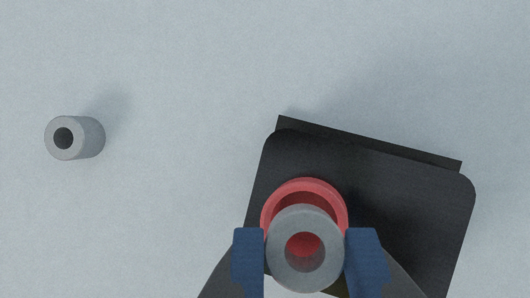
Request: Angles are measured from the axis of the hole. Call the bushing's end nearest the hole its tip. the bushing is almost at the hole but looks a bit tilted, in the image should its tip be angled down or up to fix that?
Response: its tip should be angled up.

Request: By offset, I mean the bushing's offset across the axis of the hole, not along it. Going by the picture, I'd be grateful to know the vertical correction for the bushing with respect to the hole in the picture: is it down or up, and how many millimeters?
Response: Up, 1.1 mm

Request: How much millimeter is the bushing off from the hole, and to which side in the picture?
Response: 1.0 mm to the right

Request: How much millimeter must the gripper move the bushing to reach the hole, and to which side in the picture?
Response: 1.0 mm to the left

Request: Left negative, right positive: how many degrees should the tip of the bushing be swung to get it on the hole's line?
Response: 7°
